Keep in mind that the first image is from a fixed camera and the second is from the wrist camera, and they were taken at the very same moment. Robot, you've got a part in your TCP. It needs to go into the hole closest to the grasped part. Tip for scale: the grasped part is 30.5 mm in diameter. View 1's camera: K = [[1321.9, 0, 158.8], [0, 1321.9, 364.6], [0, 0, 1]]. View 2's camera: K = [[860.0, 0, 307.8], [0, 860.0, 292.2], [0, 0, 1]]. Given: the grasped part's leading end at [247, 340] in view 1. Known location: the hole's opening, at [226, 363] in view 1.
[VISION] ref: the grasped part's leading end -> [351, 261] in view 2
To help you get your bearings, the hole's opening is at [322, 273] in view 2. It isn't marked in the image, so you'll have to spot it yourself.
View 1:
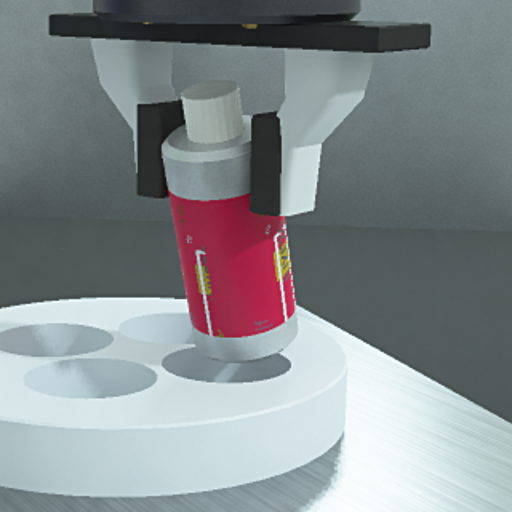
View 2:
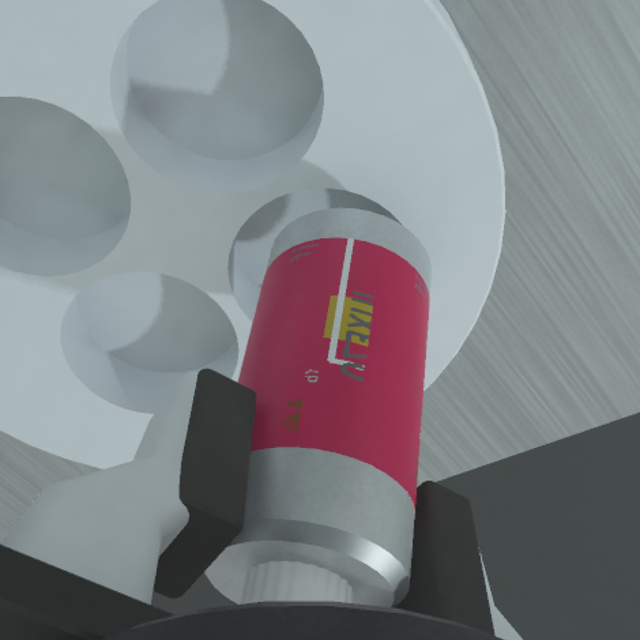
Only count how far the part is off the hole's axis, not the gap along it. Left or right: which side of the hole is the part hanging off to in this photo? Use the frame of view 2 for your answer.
right
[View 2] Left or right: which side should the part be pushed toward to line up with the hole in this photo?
left
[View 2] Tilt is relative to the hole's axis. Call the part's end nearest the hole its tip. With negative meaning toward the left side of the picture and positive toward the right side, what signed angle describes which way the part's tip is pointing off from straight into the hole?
+8°
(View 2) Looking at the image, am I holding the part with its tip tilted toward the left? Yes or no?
No
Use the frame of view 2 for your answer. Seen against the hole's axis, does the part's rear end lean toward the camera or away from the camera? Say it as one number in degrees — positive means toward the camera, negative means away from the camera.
-14
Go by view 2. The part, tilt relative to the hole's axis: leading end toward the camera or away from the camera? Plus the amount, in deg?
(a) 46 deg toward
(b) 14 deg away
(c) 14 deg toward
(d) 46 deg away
c
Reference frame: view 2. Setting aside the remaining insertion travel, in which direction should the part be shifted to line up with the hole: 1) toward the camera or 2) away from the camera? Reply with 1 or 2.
2
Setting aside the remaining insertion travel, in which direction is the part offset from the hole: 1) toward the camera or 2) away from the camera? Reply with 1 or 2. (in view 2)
1
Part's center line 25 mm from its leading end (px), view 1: [235, 263]
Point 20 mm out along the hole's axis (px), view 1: [227, 295]
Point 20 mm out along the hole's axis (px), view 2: [321, 332]
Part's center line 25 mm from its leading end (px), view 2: [334, 365]
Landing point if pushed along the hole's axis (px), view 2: [350, 247]
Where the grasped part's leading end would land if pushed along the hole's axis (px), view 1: [246, 358]
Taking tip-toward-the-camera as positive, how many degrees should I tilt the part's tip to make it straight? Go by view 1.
13 degrees
